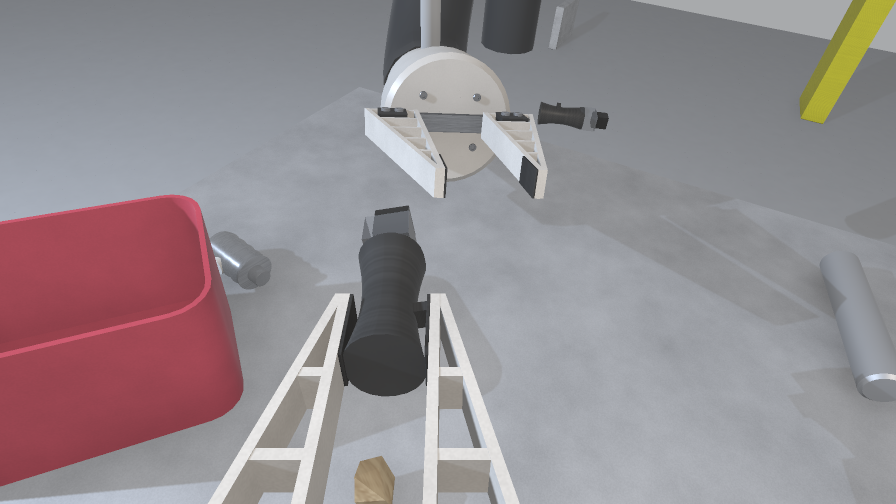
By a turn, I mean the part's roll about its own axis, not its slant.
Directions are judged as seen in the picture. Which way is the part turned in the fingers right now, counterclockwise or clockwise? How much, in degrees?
counterclockwise, 8.6°
